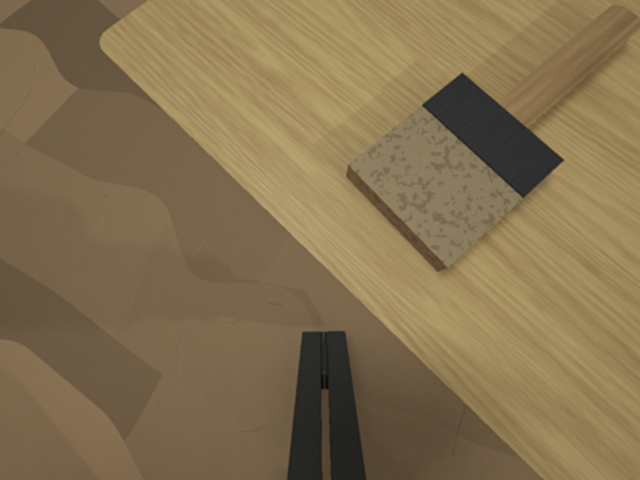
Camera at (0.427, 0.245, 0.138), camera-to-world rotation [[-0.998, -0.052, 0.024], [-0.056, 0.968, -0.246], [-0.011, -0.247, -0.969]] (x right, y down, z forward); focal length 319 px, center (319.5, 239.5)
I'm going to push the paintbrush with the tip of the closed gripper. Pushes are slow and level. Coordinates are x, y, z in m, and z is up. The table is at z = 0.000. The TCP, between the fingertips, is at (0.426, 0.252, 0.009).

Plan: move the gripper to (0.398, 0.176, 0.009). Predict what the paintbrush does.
It slides, and turns clockwise by about 10° (seen from above).

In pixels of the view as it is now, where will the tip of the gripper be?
(396, 166)
